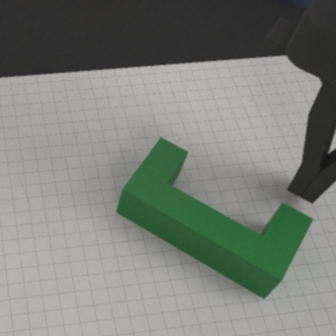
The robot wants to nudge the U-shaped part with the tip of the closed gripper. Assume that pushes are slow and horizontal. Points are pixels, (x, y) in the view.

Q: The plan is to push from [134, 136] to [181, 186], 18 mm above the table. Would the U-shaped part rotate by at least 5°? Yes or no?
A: No
